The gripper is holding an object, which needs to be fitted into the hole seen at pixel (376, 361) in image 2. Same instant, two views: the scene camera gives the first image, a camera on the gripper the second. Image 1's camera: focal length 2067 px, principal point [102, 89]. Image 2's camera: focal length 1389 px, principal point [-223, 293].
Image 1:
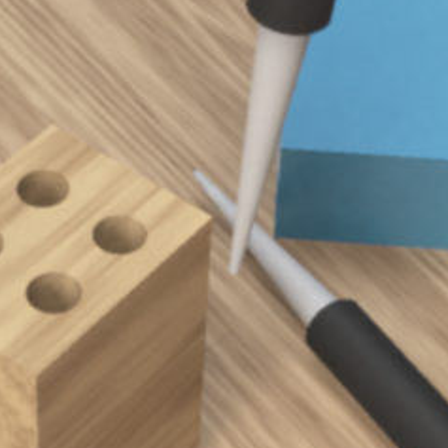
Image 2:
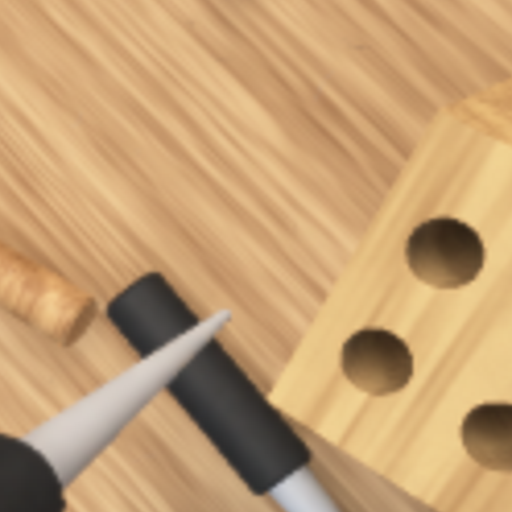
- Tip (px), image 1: [233, 270]
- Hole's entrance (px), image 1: [119, 234]
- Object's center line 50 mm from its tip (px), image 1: [284, 30]
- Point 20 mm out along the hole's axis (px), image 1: [120, 154]
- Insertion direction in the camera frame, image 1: [0.00, 0.74, 0.67]
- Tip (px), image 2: [225, 314]
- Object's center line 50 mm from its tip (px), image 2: [33, 471]
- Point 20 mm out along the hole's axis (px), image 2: [325, 402]
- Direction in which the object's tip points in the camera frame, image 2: [0.69, -0.39, 0.62]
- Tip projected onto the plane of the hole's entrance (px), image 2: [226, 314]
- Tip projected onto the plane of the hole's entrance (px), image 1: [233, 272]

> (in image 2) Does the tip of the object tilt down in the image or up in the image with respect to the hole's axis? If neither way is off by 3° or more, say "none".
Up

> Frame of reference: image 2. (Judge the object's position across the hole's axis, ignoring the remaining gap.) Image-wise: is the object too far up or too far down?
Too far up

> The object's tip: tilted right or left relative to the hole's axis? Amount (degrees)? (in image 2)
Right, 4°

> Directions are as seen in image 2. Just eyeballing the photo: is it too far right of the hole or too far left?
It's too far left.

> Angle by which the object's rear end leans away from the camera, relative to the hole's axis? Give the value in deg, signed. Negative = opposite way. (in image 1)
9

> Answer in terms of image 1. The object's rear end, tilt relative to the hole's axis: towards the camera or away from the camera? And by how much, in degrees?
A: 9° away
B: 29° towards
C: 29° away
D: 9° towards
A
